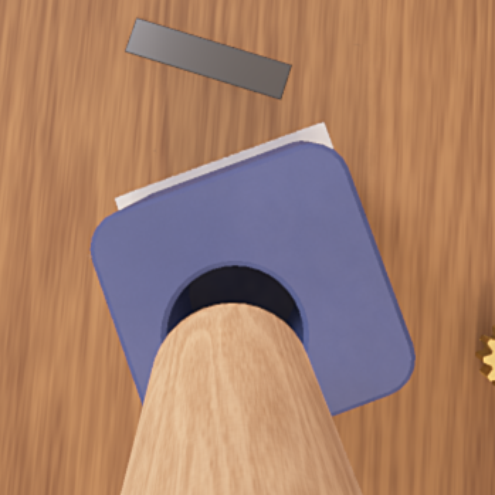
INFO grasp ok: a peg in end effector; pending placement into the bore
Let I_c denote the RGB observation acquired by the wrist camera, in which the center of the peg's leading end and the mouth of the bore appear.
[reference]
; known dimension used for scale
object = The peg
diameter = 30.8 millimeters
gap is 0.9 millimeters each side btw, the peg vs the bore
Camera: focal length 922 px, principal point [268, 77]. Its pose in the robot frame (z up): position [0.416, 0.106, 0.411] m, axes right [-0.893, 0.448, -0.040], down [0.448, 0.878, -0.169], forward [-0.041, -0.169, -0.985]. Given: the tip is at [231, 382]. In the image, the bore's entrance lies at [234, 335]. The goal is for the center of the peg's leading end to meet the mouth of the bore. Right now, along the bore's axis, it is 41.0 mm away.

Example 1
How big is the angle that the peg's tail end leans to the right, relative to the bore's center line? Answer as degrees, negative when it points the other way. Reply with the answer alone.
3.3
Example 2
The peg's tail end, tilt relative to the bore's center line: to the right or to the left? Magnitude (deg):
Right, 3.3°
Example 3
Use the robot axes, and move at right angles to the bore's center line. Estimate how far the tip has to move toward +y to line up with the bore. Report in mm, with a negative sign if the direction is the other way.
-0.3
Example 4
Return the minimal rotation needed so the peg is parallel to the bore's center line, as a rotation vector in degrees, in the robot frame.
[2, 3, 0]
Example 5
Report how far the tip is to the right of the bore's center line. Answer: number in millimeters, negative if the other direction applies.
0.8
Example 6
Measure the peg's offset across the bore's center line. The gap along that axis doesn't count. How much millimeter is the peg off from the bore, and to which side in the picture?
0.8 mm to the right
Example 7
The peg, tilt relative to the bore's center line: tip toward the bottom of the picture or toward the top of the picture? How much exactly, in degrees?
Up, 0.8°
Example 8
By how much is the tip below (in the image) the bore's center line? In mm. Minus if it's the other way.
-0.1
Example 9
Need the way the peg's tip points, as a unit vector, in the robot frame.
[0.03, -0.15, -0.99]
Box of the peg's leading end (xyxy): [161, 312, 300, 453]
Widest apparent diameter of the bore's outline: 140 px
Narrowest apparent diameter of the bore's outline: 137 px
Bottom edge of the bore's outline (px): [234, 406]
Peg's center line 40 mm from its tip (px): [236, 458]
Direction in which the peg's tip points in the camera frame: [-0.06, 0.05, 1.00]
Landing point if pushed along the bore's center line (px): [238, 335]
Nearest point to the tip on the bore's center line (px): [227, 382]
